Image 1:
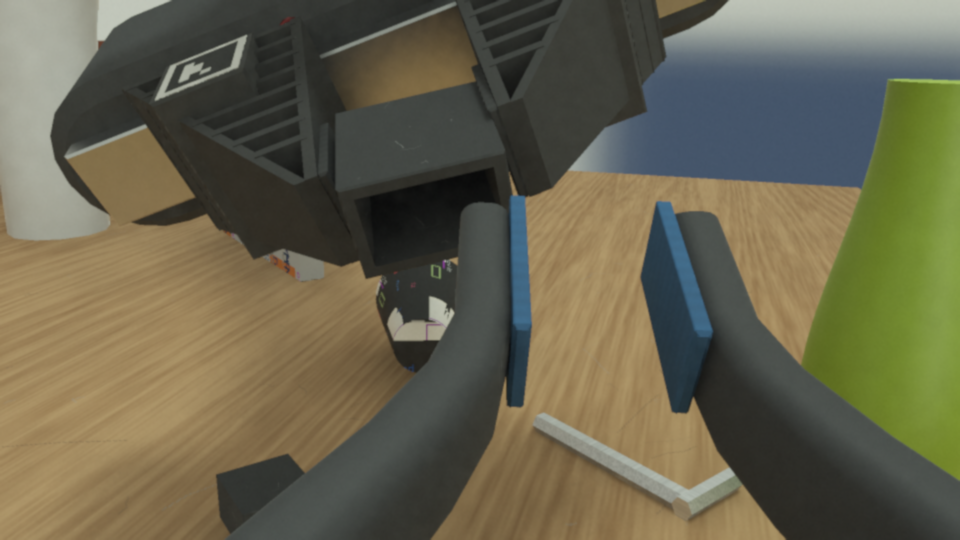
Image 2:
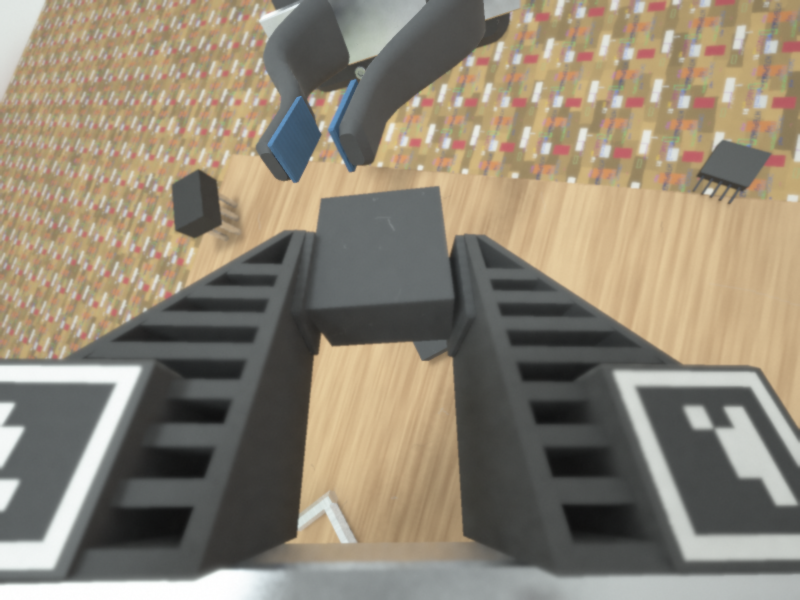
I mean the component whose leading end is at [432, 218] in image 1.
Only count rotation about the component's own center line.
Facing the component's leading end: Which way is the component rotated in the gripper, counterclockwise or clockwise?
clockwise
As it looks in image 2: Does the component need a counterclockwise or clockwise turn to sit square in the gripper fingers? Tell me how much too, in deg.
9 degrees clockwise
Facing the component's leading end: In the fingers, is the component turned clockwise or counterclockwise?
clockwise
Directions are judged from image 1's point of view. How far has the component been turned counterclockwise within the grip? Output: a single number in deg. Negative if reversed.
-9
